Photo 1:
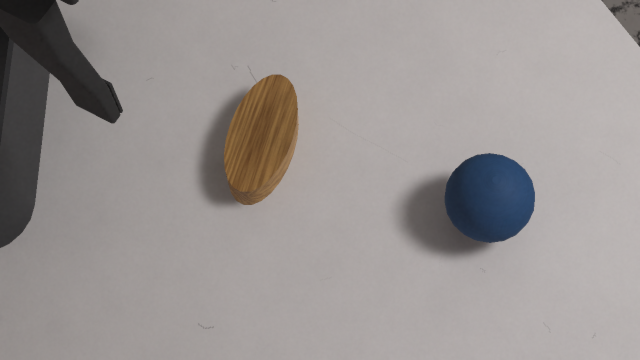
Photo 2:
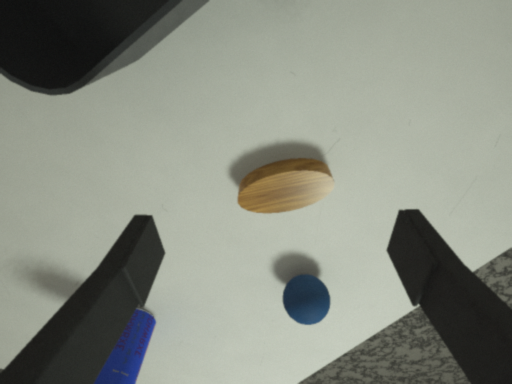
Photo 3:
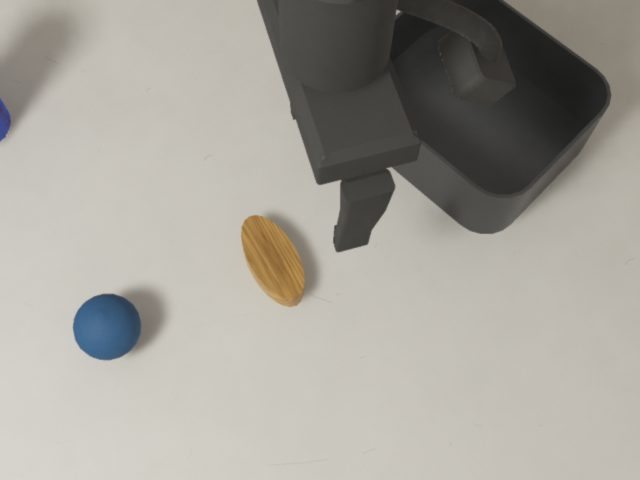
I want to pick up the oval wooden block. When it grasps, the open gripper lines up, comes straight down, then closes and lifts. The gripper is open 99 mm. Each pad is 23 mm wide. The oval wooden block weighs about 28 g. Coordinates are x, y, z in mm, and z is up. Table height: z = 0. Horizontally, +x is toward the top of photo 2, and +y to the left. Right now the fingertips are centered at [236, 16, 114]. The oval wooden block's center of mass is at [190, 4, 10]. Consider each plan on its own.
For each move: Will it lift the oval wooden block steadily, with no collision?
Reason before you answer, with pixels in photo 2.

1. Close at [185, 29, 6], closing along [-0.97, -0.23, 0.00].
Open fingertips: [238, 135] and [265, 230]
Their height above the table: 6 mm
Way in: clear.
The fingers overlap it by 14 mm from their tips.
Width at the pads: 34 mm
Once gripped, the pads press on it about 10° from head-on.
Weight: about 28 g
Center of mass: [283, 186], 26 mm horizontally from the middle of where it's gripped
The pads can hold that.
Answer: Yes.

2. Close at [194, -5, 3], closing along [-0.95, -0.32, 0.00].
Open fingertips: [277, 124] and [307, 220]
Their height above the table: 3 mm
Way in: clear.
The fingers overlap it by 17 mm from their tips.
Width at the pads: 37 mm
Once gripped, the pads press on it head-on.
Weight: about 28 g
Center of mass: [283, 186], 10 mm horizontally from the middle of where it's gripped
The pads can hold that.
Answer: Yes.
